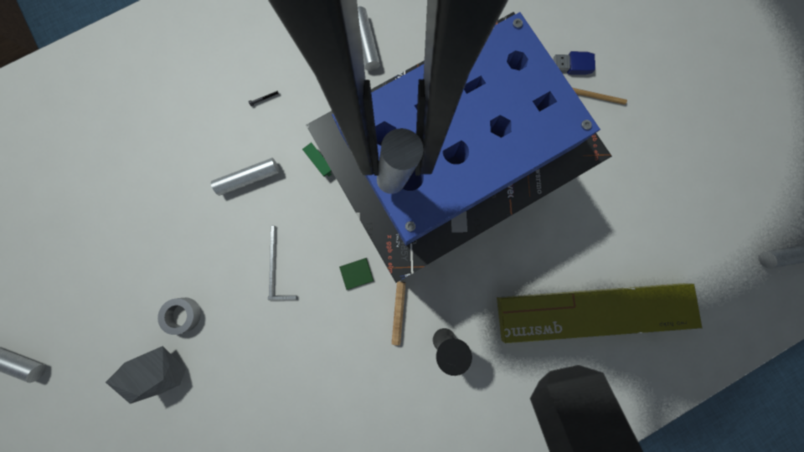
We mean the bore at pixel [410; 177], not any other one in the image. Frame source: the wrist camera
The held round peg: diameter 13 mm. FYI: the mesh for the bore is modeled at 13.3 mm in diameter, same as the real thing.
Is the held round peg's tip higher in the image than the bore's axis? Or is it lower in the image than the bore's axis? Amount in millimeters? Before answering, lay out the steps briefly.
Leading end at (391,179), bore at (410,177)
Gap along the axis ≈ 11.1 mm
Pushed straight in, it lands at (391,185)
Its miss has a component of 7.9 px down in the image
Scale that way ≈ 2.01 px/mm
Offset = 7.9 / 2.01 = 3.9 mm
Answer: lower, 3.9 mm

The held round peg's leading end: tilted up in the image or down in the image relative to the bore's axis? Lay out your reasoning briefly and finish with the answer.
Leading end at (391,179)
30 mm back along its center line: (396,164)
If it were straight, that would be at (388,158)
The difference has a component of 5.7 px down in the image
At about 2.66 px/mm, that's 5.7 / 2.66 = 2.1 mm
Its upper end leans asin(2.1 / 30) = 4° that way, so its leading end points up in the image
Answer: up
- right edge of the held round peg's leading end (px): (405,179)
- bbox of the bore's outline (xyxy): [396, 164, 423, 190]
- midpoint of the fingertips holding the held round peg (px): (397,167)
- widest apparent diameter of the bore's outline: 27 px
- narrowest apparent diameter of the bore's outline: 27 px
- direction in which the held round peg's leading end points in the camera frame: [-0.10, 0.05, 0.99]
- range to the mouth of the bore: 16.8 cm
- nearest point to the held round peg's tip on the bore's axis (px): (410,171)
